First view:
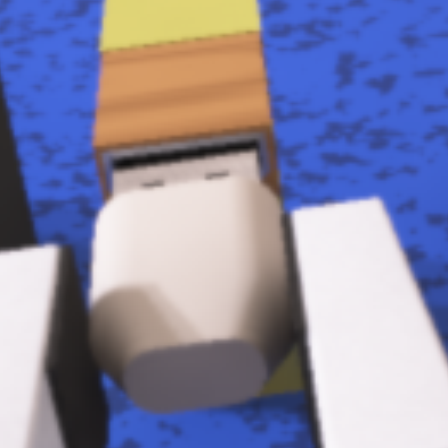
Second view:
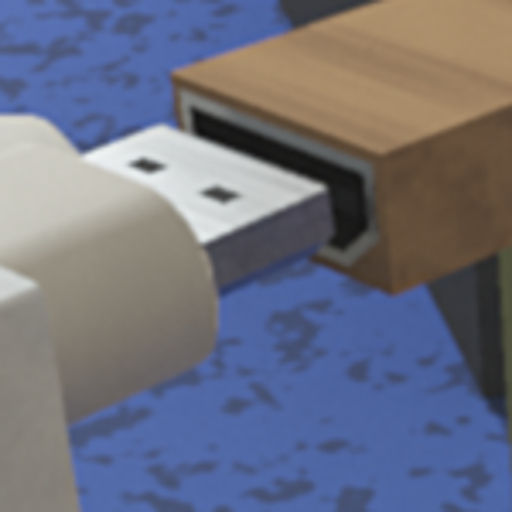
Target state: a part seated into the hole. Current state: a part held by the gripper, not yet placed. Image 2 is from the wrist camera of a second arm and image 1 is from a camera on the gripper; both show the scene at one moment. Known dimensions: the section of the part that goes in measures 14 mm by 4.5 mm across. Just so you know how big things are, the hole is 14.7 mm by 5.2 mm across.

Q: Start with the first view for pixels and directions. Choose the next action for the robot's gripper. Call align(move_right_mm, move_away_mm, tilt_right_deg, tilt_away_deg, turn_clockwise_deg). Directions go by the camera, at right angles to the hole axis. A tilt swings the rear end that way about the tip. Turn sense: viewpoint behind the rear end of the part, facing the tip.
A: align(0.0, 0.0, 0, -2, 1)
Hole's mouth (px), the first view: [188, 171]
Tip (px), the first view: [188, 180]
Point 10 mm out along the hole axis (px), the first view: [189, 219]
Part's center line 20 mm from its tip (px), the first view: [192, 290]
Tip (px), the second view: [251, 192]
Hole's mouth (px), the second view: [279, 182]
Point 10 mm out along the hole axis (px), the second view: [132, 239]
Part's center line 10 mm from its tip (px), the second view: [103, 256]
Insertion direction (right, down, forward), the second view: [0.67, -0.43, 0.61]
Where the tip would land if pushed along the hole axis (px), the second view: [279, 182]
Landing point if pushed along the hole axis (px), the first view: [188, 171]
